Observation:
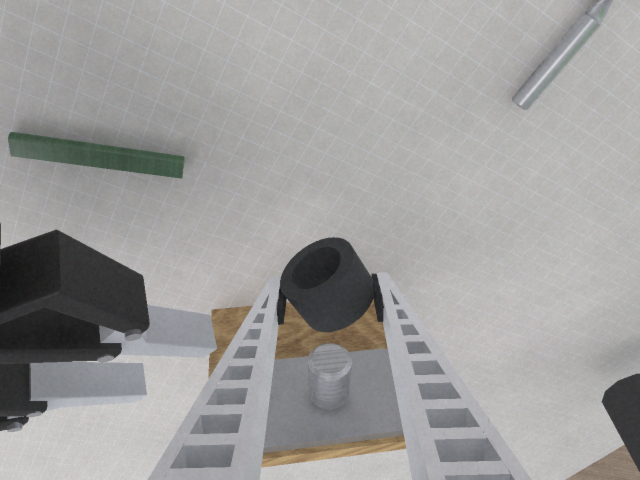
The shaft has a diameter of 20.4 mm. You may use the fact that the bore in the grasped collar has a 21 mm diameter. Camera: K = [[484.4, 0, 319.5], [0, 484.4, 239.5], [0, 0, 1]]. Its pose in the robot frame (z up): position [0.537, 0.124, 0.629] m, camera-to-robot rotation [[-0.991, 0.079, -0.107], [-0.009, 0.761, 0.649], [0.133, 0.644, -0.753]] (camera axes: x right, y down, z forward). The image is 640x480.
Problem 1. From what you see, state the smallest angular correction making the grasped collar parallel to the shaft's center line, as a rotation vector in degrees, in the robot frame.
[-5, 0, -28]
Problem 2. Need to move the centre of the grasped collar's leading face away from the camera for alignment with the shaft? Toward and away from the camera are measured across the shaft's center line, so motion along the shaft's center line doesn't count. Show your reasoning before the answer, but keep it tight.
Leading end at (339, 299), shaft at (330, 358)
Gap along the axis ≈ 42.7 mm
Pushed straight on, it lands at (336, 363)
Its miss has a component of 4.8 px toward the camera
Scale that way ≈ 1.83 px/mm
Offset = 4.8 / 1.83 = 2.6 mm
Answer: Yes
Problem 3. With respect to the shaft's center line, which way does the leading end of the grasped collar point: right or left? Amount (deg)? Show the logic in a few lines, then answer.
Leading end at (339, 299)
10 mm back along its center line: (327, 283)
If it were straight, that would be at (340, 282)
The difference has a component of 12.4 px left
At about 2.59 px/mm, that's 12.4 / 2.59 = 4.8 mm
Its rear end leans asin(4.8 / 10) = 29° that way, so its leading end points right
Answer: 29° right
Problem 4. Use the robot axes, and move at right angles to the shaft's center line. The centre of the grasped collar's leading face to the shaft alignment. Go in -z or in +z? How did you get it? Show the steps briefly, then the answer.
Move right ≈ -2.9 mm, along [-0.98, 0.00, 0.19]
Move away from the camera ≈ 2.6 mm, along [-0.19, 0.00, -0.98]
z: -2.9 × 0.19 + 2.6 × -0.98 = -3.1 mm
Answer: -z
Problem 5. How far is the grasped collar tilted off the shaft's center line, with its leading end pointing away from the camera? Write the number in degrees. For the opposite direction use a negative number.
0
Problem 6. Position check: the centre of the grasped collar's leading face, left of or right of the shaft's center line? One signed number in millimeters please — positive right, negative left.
2.9
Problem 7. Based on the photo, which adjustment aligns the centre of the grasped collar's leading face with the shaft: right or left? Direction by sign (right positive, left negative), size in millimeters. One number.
-2.9
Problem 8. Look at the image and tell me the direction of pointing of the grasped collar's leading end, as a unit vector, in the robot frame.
[-0.47, 0.88, 0.09]
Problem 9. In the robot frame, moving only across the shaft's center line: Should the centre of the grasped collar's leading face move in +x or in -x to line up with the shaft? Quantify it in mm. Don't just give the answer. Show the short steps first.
Move right ≈ -2.9 mm, along [-0.98, 0.00, 0.19]
Move away from the camera ≈ 2.6 mm, along [-0.19, 0.00, -0.98]
x: -2.9 × -0.98 + 2.6 × -0.19 = 2.3 mm
Answer: 2.3 mm +x
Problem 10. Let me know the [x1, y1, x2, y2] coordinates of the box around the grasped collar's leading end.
[305, 270, 375, 332]
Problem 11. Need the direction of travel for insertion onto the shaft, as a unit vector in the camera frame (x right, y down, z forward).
[-0.01, 0.76, 0.65]
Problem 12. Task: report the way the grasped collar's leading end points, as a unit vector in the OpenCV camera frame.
[0.47, 0.69, 0.55]
